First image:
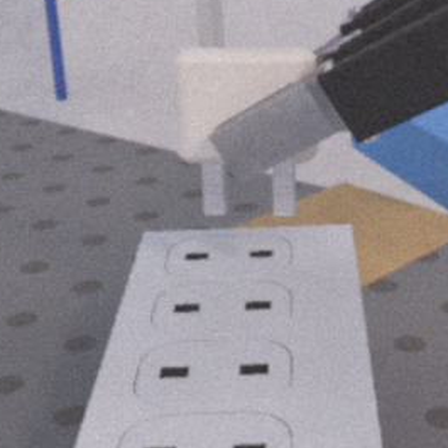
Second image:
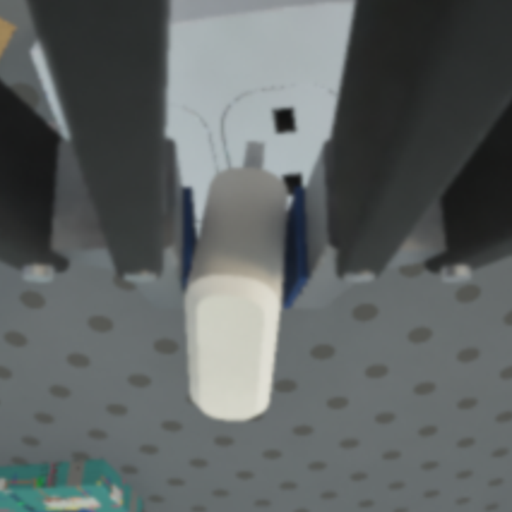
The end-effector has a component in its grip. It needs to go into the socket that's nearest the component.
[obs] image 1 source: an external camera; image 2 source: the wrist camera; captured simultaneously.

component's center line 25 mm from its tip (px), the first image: (247, 136)
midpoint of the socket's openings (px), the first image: (222, 306)
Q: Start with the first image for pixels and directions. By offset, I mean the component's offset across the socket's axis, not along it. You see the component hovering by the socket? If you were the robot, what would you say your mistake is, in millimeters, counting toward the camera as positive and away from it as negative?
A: -7.9 mm
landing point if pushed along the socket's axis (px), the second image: (252, 128)
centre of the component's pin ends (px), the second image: (253, 189)
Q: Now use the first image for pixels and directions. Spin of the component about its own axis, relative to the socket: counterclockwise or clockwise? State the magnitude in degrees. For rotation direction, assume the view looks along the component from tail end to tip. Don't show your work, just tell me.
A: 10 deg clockwise
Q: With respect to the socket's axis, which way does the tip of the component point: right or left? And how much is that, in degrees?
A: 1 deg left
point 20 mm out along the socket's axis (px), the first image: (218, 247)
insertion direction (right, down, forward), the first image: [0.03, 0.94, 0.34]
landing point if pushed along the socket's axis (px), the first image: (254, 292)
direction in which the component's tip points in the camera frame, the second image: [0.13, -0.74, 0.66]
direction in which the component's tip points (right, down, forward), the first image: [0.03, 0.97, 0.25]
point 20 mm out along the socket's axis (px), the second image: (293, 199)
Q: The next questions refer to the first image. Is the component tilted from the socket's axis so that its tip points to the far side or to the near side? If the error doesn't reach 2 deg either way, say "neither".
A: near side
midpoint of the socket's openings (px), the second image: (289, 153)
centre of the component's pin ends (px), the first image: (250, 215)
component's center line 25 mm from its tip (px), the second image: (243, 264)
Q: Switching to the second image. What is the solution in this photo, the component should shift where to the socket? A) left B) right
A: B
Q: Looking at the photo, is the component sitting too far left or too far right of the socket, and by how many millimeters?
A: Too far left, 9.4 mm
